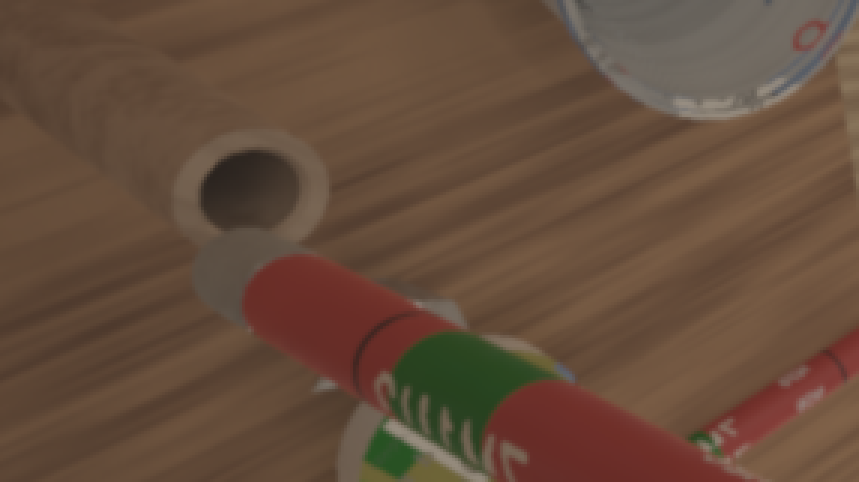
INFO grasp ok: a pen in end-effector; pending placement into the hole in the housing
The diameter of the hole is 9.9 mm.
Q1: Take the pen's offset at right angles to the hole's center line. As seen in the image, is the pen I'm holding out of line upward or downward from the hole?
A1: downward
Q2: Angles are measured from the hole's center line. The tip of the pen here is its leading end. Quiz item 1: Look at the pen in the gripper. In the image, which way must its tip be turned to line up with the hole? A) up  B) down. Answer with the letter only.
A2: A
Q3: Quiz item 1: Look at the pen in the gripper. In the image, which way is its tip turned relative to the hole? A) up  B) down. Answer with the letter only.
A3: B
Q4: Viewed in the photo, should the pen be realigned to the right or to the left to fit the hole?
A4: Right
